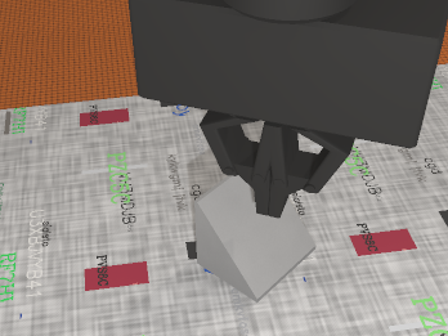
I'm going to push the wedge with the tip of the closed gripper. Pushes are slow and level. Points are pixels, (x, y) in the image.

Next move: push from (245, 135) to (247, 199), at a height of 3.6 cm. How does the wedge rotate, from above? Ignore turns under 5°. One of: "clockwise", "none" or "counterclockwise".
clockwise
